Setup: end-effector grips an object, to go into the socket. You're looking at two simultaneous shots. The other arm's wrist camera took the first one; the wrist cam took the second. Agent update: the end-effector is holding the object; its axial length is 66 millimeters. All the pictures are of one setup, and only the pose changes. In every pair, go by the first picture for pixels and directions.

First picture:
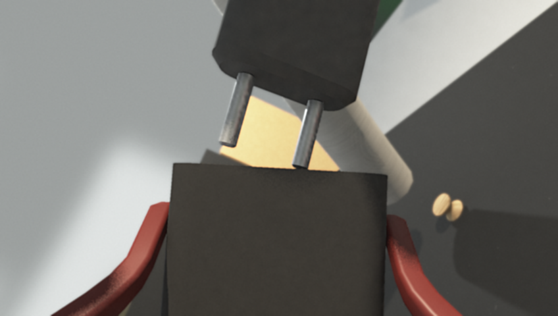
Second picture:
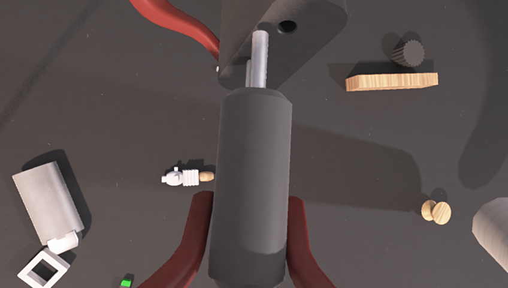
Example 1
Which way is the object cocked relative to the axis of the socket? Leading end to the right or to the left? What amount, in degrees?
Left, 11.7°
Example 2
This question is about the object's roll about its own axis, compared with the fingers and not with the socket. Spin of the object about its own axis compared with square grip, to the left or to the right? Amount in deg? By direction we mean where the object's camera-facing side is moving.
Left, 5.2°
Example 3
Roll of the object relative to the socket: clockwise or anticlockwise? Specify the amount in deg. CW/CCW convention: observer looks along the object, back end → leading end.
Anticlockwise, 20.1°
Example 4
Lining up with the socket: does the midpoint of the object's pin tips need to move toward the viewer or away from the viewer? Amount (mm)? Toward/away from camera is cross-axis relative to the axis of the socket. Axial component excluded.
Away, 5 mm
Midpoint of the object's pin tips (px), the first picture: (264, 157)
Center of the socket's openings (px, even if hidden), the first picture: (264, 169)

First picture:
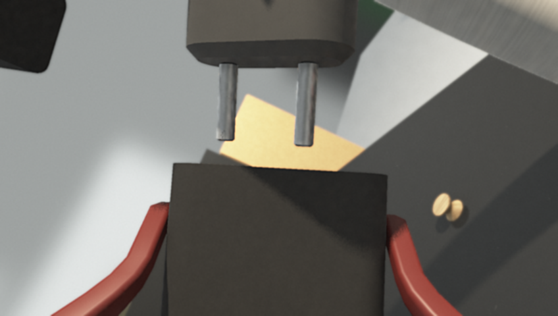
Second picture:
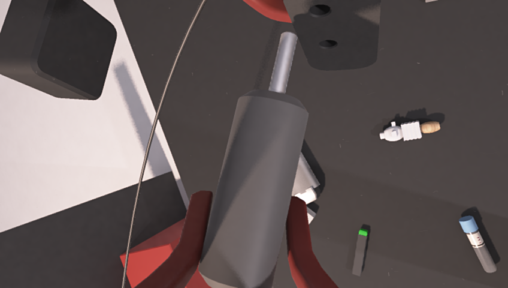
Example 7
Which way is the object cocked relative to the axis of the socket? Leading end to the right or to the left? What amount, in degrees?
Right, 0.5°
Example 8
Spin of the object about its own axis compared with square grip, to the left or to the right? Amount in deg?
Right, 0.3°
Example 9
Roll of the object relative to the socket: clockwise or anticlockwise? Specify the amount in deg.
Clockwise, 19.6°
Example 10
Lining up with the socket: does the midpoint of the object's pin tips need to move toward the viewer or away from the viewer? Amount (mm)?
Away, 11 mm
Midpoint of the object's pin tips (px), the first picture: (262, 143)
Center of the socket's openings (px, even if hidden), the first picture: (264, 169)

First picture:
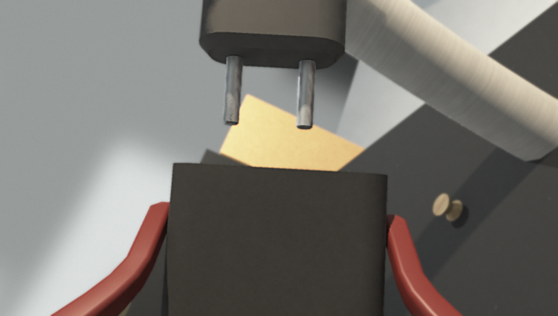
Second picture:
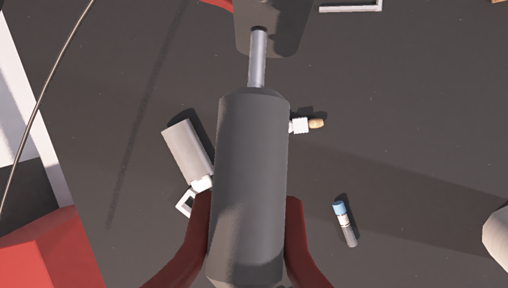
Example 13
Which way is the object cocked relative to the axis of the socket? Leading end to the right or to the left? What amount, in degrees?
0.0°
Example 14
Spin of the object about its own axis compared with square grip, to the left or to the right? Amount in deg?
0.0°
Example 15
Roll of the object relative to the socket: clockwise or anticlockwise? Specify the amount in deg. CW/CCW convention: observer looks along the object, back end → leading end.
0.0°
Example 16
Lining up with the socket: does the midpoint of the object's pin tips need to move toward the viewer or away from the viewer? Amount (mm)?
0 mm
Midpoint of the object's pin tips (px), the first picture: (267, 126)
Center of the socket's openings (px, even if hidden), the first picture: (264, 169)

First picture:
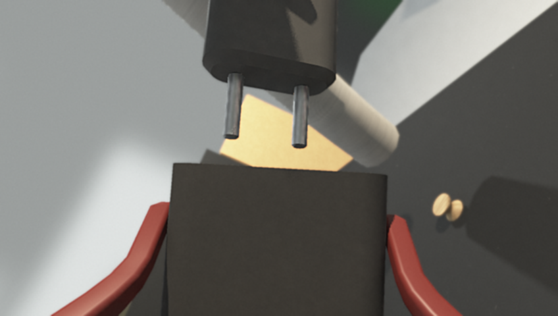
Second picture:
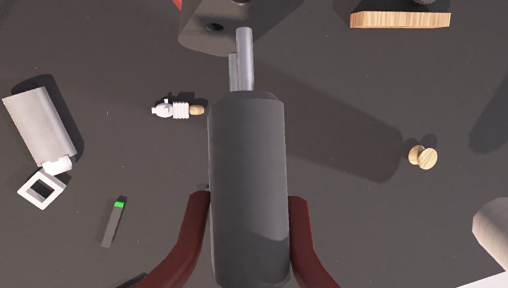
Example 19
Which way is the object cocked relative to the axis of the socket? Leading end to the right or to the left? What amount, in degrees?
Left, 0.4°
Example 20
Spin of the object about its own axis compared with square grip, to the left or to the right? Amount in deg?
Left, 9.6°
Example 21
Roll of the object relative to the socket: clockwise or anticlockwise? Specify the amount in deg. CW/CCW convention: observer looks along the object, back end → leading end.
Anticlockwise, 16.6°
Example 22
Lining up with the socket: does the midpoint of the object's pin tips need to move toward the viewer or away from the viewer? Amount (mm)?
Toward, 5 mm
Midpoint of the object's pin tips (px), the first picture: (265, 142)
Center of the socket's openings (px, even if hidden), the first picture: (264, 169)

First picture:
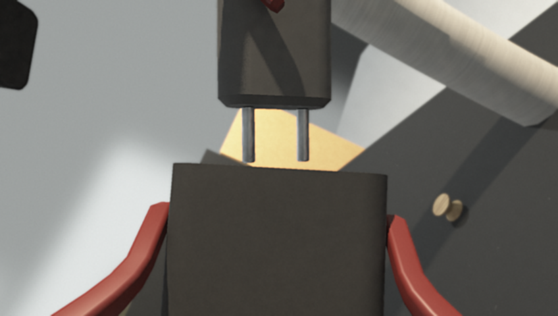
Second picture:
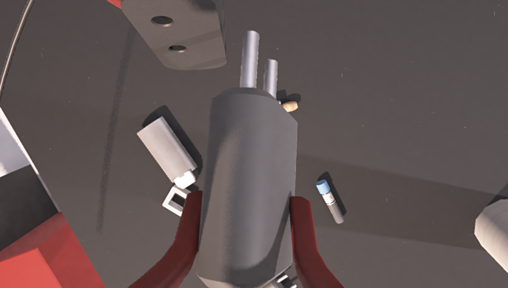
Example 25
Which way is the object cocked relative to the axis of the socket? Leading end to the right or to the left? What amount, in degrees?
Right, 3.9°
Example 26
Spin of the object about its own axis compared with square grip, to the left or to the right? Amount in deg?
Right, 20.6°
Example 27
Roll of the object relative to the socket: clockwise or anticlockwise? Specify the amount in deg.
Anticlockwise, 20.6°
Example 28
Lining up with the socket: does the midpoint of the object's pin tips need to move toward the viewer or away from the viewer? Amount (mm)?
Toward, 27 mm
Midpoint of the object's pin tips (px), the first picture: (276, 162)
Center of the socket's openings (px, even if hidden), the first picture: (264, 169)

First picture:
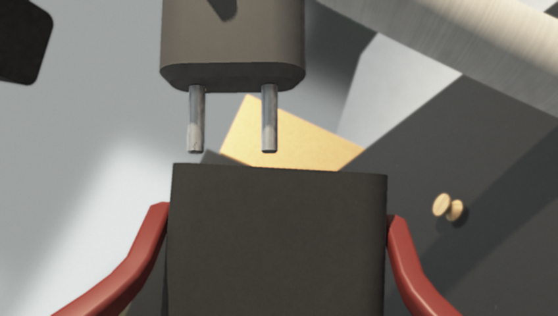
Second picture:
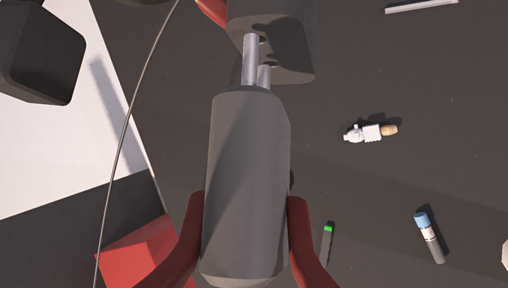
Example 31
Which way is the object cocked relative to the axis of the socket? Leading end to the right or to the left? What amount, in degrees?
Right, 3.1°
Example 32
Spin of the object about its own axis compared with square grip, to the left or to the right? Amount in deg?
Right, 13.8°
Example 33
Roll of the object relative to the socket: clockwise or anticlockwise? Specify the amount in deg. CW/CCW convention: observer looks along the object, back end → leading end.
Clockwise, 2.3°
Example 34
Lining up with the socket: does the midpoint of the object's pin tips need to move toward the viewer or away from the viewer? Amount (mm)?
Toward, 1 mm
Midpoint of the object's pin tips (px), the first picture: (232, 153)
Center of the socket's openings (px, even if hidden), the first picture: (264, 169)
